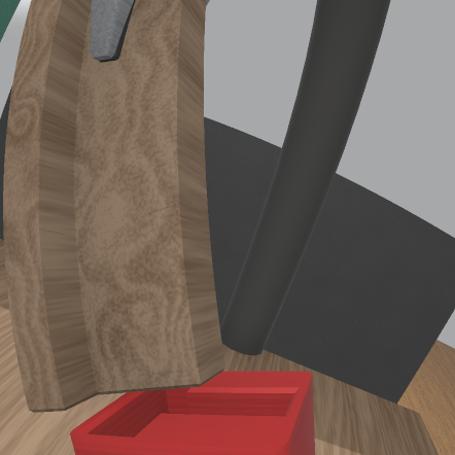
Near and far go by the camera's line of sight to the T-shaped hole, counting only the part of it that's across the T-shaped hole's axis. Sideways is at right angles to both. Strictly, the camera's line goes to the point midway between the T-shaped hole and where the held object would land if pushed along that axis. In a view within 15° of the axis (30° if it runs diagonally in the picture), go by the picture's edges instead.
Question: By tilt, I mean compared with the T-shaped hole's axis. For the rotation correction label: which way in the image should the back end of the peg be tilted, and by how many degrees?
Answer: Right, 3°
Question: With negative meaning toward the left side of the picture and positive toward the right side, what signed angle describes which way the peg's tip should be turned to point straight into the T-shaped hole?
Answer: -3°
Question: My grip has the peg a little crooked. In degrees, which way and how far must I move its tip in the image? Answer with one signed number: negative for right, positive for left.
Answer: 3°
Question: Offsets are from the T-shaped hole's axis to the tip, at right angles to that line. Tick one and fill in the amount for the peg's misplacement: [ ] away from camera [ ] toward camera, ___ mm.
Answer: Away from camera, 7.8 mm
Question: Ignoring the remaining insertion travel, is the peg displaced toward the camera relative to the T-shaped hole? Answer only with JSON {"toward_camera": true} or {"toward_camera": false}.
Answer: {"toward_camera": false}
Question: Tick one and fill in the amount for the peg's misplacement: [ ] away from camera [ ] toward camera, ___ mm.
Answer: Away from camera, 7.8 mm
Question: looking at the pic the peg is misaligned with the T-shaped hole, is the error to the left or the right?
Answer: to the left
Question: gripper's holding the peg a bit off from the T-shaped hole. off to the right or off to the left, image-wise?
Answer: to the left
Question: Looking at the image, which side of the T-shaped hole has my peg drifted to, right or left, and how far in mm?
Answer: Left, 13.3 mm
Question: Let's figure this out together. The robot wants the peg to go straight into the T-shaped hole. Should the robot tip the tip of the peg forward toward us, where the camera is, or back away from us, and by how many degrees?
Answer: Back away from us, 5 degrees.
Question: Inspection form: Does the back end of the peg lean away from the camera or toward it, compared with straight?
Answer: The back end leans 5° away from the camera.
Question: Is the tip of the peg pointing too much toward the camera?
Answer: Yes
